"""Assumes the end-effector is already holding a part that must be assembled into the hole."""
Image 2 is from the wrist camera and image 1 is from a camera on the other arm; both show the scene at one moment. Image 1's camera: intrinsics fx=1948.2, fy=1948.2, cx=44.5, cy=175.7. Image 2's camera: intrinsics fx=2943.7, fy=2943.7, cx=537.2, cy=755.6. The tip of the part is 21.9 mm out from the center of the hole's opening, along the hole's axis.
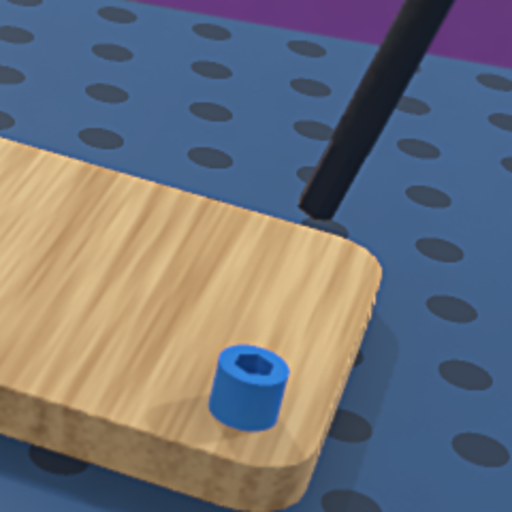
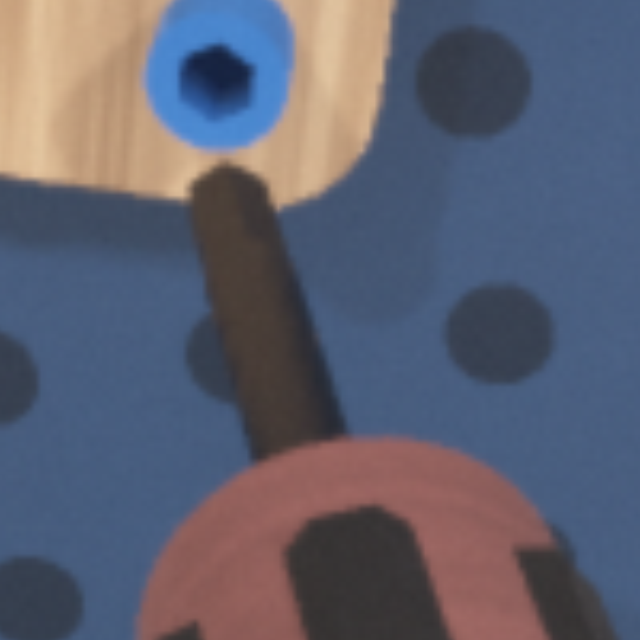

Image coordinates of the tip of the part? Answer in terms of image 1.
(314, 210)
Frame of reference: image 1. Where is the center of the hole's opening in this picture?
(254, 364)
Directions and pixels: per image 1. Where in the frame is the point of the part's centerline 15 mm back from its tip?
(369, 110)
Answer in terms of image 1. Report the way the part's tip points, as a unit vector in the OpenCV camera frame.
[-0.35, 0.77, 0.53]
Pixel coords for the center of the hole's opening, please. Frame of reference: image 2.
(216, 82)
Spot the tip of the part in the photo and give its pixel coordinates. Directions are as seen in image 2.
(226, 199)
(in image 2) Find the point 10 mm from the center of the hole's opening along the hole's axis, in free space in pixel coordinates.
(200, 140)
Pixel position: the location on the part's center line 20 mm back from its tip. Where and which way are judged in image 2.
(279, 376)
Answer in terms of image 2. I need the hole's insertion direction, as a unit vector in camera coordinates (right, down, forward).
[0.00, -0.54, 0.84]
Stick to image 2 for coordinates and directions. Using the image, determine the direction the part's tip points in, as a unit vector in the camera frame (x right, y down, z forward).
[-0.22, -0.59, 0.78]
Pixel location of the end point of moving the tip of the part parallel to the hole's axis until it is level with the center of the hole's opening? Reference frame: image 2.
(257, 65)
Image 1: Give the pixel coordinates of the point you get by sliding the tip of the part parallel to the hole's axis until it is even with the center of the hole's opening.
(275, 364)
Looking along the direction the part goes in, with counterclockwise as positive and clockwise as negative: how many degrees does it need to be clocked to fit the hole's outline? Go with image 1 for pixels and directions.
-8.6°
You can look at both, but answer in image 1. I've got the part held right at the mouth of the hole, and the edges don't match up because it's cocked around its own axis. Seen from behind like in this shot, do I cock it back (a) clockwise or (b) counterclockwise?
a
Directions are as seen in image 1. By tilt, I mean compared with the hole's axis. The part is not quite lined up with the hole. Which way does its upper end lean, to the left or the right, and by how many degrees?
To the right, 12.7°
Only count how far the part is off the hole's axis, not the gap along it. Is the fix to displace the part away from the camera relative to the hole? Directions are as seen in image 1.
No
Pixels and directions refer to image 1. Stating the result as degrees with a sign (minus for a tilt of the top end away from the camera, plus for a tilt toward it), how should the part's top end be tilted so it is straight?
-4.1°
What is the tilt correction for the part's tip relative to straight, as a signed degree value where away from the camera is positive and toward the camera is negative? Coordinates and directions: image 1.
-4.1°
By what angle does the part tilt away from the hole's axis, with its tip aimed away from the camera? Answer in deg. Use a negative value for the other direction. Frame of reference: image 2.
-0.9
